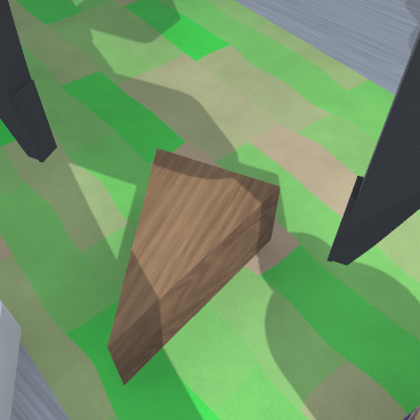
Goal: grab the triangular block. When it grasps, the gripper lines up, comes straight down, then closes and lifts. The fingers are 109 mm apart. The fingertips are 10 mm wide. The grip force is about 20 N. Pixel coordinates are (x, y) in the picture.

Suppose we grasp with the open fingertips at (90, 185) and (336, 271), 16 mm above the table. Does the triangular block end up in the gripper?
Yes.
